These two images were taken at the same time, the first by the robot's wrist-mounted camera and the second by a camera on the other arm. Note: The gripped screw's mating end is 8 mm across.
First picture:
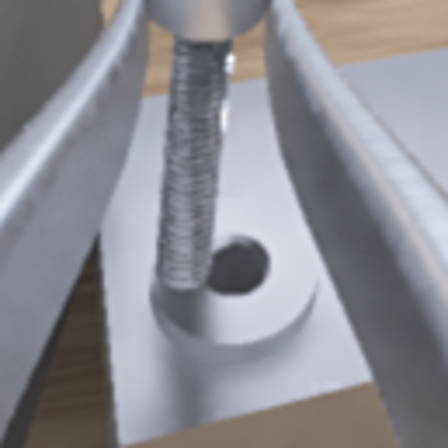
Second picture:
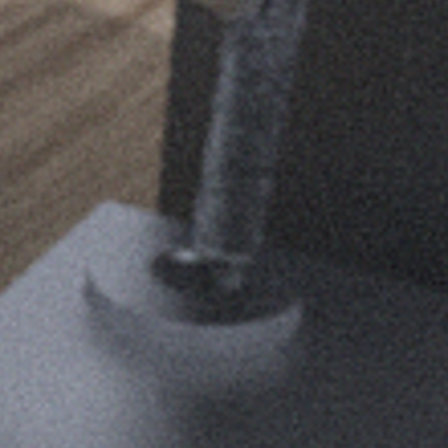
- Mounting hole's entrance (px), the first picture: (234, 264)
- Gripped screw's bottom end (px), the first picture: (182, 268)
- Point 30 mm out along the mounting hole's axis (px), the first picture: (240, 95)
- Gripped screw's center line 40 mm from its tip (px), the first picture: (205, 13)
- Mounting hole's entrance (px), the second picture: (194, 271)
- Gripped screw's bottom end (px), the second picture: (225, 243)
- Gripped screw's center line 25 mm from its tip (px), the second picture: (260, 48)
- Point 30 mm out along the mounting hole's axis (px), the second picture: (219, 16)
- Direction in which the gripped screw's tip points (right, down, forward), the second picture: [-0.07, 0.88, 0.46]
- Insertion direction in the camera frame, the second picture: [-0.03, 0.93, 0.36]
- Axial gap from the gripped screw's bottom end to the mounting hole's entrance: 0.6 mm
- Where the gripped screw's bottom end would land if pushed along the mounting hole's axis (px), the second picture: (224, 247)
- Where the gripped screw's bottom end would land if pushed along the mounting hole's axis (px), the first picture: (182, 271)

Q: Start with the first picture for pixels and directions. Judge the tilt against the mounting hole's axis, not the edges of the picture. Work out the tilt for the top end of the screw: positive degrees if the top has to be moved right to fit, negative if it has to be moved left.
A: -4°

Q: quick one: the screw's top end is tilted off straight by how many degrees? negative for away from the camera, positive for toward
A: -6°

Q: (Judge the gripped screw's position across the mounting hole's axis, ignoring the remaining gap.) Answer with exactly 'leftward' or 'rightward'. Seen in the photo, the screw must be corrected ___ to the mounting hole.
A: rightward

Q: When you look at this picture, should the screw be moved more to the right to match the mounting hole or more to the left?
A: right

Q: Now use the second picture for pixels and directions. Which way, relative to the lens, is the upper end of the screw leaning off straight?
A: Toward the lens

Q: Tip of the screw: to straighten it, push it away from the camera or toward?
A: Toward

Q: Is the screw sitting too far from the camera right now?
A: Yes

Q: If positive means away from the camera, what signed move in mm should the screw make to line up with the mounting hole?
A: -6.6 mm

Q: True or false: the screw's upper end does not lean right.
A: false

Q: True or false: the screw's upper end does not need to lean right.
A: true
